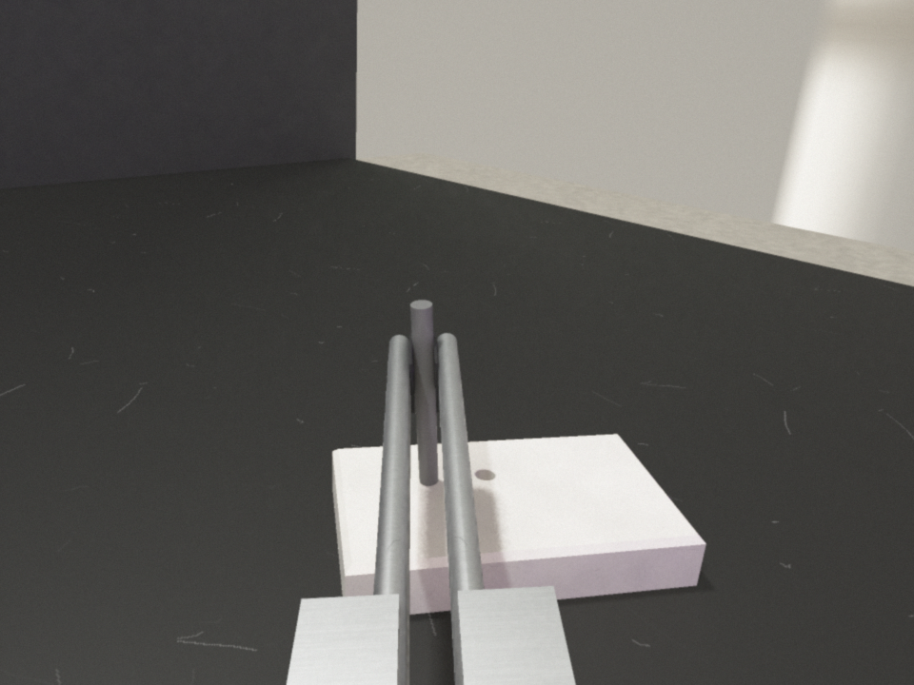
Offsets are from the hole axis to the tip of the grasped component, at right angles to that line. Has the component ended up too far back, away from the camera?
No

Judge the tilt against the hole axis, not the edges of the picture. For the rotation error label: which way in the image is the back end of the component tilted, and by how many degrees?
Left, 4°

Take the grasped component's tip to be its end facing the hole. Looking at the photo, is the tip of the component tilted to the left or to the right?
To the right.

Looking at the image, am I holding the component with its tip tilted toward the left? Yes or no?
No

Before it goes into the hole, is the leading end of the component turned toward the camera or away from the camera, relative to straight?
away

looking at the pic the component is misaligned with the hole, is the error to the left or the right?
to the left

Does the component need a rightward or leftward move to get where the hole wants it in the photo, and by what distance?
Rightward, 17.3 mm

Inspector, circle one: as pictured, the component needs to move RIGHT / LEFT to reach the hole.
Right
